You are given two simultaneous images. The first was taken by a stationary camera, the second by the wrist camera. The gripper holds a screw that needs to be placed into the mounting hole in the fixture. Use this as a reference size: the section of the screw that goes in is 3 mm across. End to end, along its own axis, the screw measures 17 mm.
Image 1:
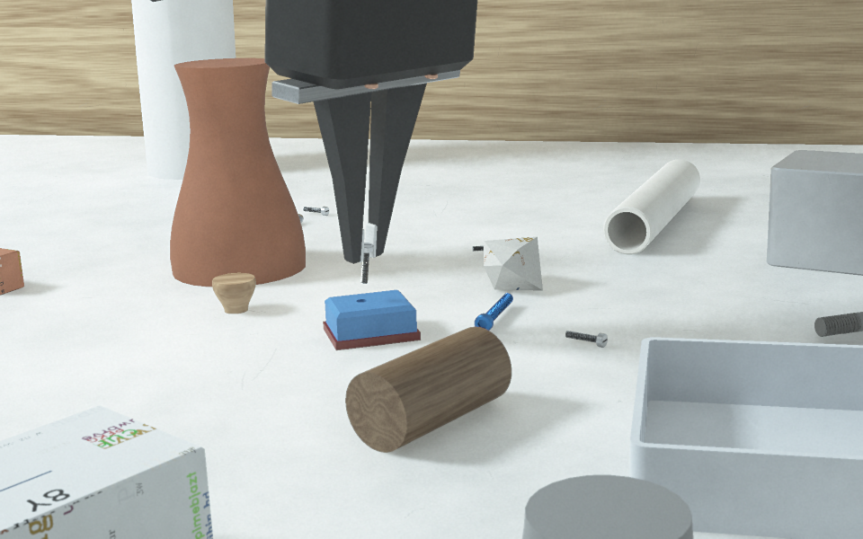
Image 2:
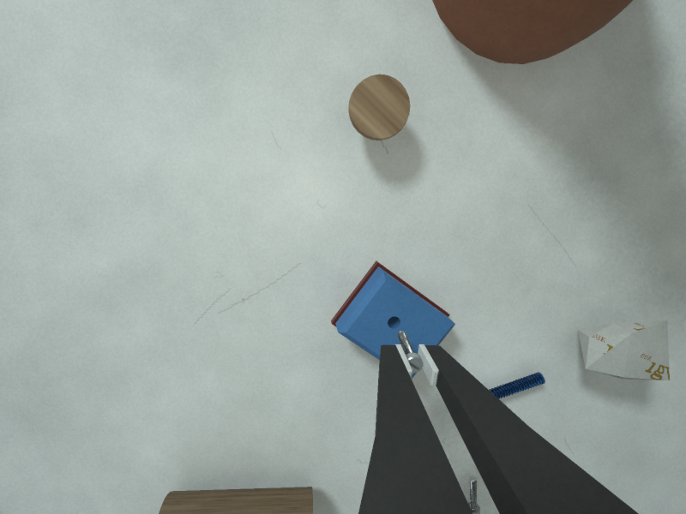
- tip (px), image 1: (364, 282)
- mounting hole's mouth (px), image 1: (361, 300)
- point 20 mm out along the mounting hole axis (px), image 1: (359, 254)
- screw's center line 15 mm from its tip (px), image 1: (366, 249)
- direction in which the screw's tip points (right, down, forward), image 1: [-0.08, 0.91, 0.40]
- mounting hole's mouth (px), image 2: (394, 322)
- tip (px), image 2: (401, 334)
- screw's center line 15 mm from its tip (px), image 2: (412, 361)
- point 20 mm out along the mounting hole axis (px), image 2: (409, 345)
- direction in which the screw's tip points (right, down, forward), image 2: [-0.05, -0.36, 0.93]
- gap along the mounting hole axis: 8 mm
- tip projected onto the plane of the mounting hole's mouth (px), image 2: (396, 326)
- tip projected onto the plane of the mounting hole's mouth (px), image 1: (365, 300)

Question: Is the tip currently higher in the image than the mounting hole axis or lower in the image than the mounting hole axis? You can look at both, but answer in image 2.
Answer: lower

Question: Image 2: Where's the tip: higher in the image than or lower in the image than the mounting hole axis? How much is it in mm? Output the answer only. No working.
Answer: lower, 1 mm

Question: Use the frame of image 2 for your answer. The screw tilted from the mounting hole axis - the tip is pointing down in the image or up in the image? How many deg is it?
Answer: up, 10 degrees

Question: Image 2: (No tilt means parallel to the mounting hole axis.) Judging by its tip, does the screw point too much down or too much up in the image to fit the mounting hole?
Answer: up

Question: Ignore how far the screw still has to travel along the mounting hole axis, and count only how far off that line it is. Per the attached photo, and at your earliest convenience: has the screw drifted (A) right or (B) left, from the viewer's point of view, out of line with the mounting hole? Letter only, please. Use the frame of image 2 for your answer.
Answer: A

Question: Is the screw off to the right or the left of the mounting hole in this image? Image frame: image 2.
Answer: The right

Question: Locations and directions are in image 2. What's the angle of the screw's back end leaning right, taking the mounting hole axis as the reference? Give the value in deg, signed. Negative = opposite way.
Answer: -2

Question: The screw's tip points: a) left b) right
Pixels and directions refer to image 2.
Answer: b

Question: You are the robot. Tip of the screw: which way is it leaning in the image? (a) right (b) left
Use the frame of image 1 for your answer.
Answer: b

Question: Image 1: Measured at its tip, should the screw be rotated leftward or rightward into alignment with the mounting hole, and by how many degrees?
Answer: Rightward, 6°
